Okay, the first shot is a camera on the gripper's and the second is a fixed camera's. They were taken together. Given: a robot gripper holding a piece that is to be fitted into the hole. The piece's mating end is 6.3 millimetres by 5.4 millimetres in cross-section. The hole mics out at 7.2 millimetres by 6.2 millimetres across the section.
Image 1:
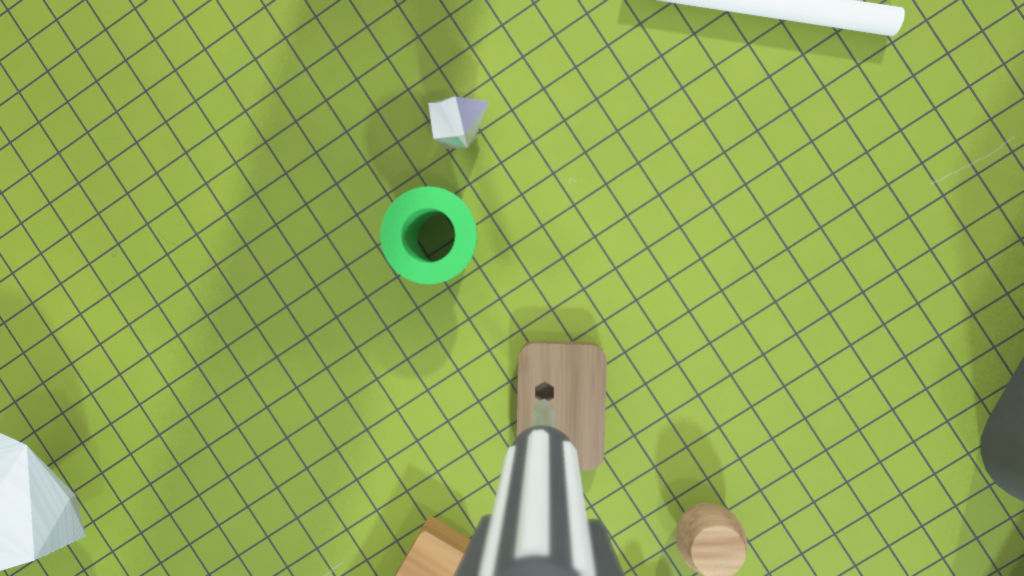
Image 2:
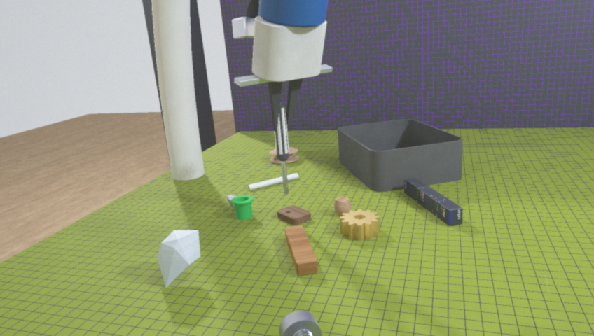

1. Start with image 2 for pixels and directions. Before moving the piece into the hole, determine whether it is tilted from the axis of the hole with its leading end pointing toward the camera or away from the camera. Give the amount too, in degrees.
0.3° away
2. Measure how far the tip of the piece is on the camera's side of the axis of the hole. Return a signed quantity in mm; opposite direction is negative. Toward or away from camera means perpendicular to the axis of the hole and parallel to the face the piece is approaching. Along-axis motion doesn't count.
0.0
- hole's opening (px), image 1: [544, 392]
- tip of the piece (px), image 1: [543, 409]
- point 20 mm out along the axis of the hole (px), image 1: [544, 405]
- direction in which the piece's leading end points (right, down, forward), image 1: [0.05, -0.04, 1.00]
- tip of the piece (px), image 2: [286, 193]
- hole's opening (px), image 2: [288, 212]
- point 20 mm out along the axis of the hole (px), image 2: [286, 197]
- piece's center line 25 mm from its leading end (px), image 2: [284, 175]
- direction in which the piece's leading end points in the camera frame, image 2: [0.08, 0.95, 0.30]
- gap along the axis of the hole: 25.2 mm
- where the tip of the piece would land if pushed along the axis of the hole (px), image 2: [288, 212]
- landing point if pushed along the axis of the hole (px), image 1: [544, 392]
